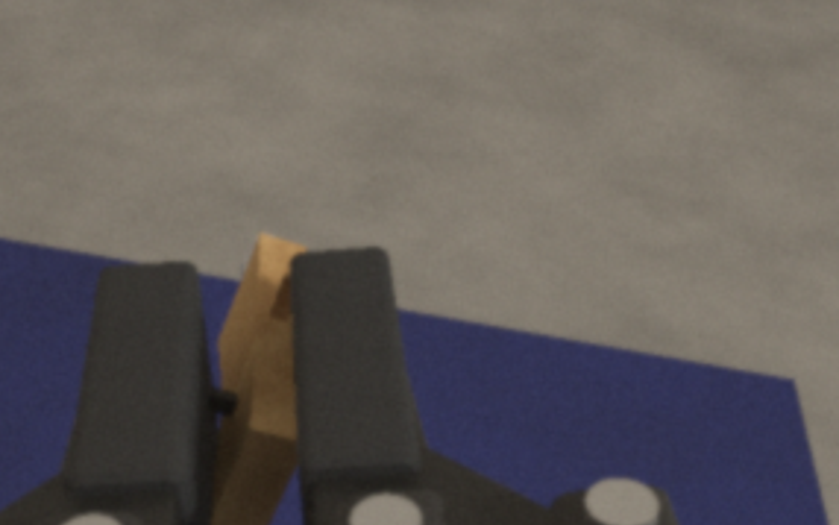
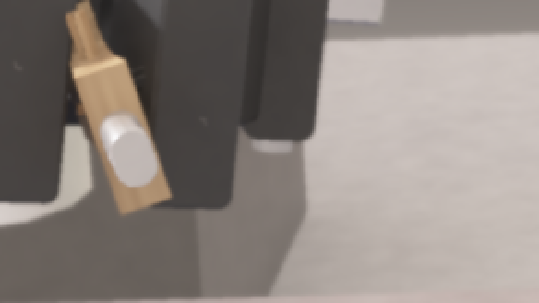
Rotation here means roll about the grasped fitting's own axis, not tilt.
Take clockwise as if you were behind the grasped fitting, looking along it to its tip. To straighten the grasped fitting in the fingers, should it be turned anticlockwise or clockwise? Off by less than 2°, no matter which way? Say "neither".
anticlockwise

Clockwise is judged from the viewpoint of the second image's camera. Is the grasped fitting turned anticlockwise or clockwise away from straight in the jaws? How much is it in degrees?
anticlockwise, 23°

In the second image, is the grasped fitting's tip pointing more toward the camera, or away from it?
toward

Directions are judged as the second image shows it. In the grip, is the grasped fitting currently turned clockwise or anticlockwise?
anticlockwise
